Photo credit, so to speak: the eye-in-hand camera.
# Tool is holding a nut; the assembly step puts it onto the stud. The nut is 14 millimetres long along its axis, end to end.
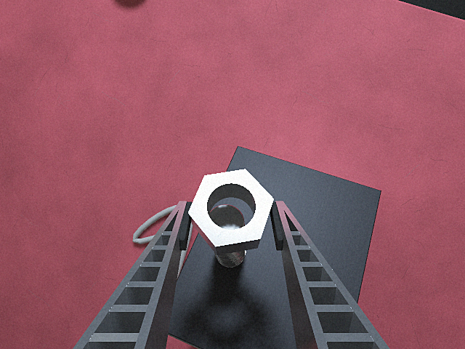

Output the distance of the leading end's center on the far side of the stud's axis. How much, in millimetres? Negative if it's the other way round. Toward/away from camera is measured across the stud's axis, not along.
-1.7
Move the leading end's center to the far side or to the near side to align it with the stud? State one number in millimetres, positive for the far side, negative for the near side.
1.7
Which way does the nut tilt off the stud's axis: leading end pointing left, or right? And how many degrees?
Left, 2°
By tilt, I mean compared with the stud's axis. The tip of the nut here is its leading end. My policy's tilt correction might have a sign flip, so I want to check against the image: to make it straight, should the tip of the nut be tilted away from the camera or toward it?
The tip should be tilted toward the camera.
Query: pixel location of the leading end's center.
[231, 218]
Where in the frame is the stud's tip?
[224, 221]
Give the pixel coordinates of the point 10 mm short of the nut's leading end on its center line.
[231, 209]
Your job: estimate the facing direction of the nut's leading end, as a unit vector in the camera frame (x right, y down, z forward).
[0.00, 0.44, 0.90]
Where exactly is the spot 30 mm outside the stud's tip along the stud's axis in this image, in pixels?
[219, 190]
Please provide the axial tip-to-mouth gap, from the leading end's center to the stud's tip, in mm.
7.6 mm
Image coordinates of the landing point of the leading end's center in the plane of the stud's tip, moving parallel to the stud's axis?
[232, 224]
